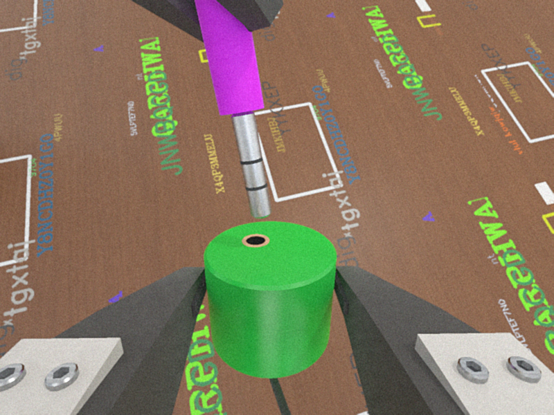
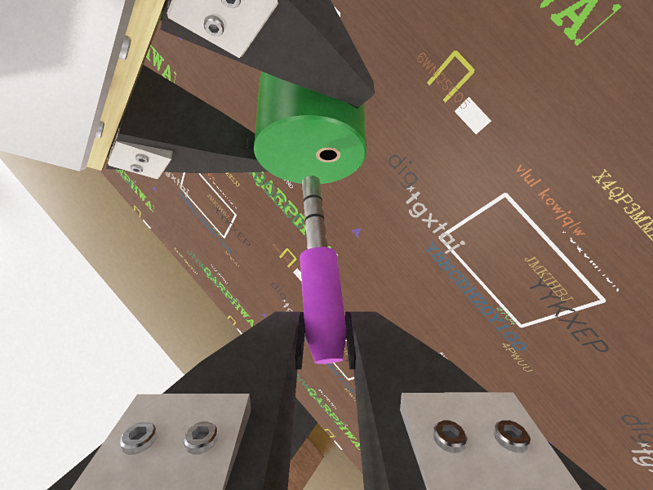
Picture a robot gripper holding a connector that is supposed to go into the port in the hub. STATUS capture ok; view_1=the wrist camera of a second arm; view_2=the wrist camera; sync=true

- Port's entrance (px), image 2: (328, 155)
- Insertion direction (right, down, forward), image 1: [-0.01, 0.93, 0.37]
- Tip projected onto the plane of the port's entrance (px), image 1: (262, 249)

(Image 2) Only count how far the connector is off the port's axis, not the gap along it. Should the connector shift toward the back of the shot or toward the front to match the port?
Toward the back
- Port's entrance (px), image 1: (255, 240)
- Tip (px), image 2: (310, 179)
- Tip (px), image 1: (261, 215)
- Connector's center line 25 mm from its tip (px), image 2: (316, 241)
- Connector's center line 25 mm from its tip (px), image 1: (245, 130)

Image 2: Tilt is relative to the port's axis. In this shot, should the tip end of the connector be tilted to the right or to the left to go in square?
It should be tilted to the right.

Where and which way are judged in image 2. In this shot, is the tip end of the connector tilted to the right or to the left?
It's tilted to the left.
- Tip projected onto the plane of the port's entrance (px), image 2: (311, 151)
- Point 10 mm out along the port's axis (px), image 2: (328, 178)

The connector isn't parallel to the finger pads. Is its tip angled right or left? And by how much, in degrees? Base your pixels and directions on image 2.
5.5 deg left
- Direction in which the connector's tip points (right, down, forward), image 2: [-0.10, -0.88, 0.46]

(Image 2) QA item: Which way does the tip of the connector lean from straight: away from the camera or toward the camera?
The tip leans 7.5° away from the camera.

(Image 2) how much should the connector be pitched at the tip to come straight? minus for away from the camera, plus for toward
+7.5°

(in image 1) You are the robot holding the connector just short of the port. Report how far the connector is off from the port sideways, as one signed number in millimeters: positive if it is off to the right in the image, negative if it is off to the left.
+2.1 mm

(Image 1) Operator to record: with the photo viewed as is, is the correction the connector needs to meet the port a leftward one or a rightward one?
Leftward
